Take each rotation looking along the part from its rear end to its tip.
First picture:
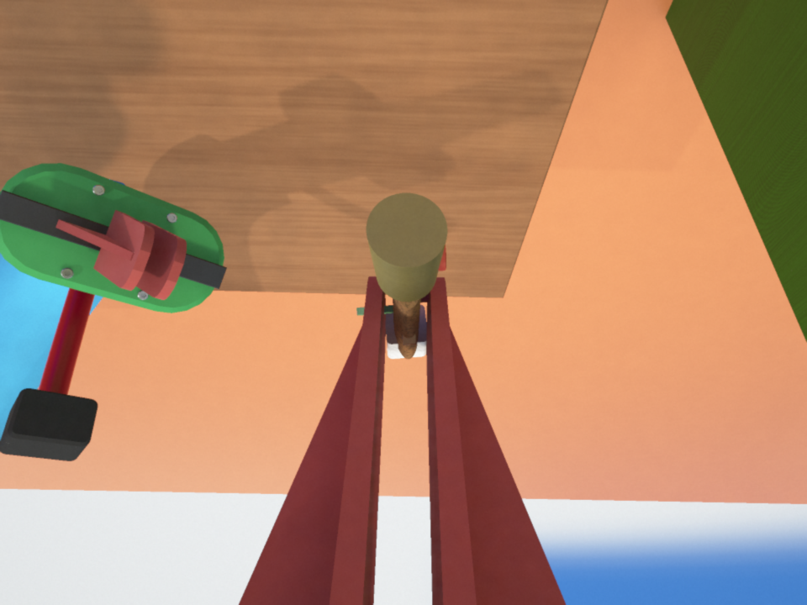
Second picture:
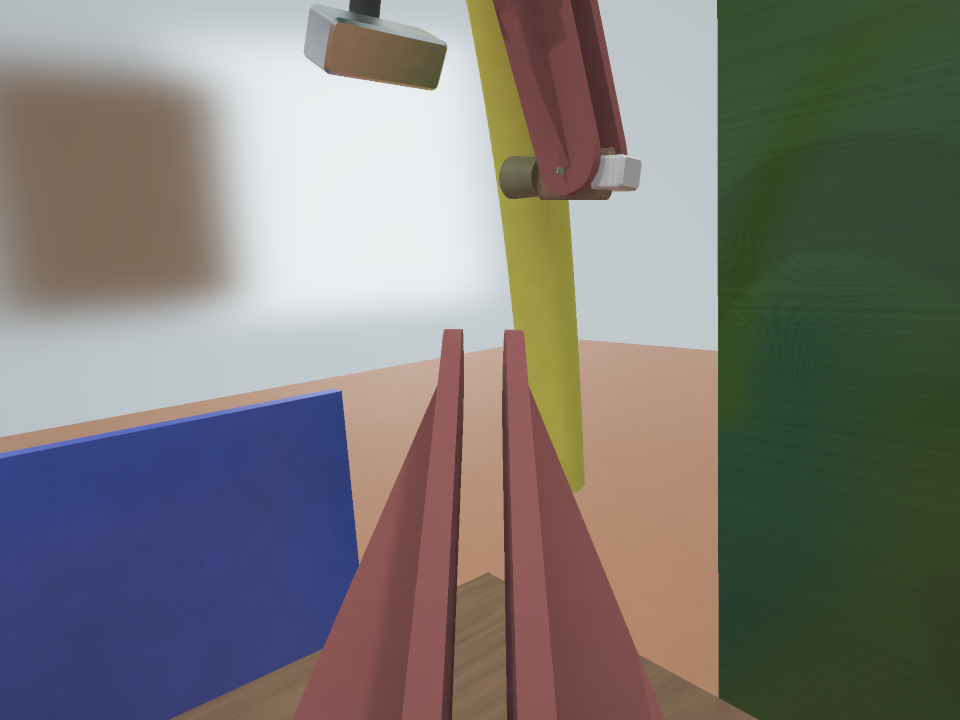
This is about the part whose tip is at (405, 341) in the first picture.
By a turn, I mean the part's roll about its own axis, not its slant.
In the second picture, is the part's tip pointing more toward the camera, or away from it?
Toward
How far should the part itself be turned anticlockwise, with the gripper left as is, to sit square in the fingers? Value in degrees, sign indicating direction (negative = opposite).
-5.4
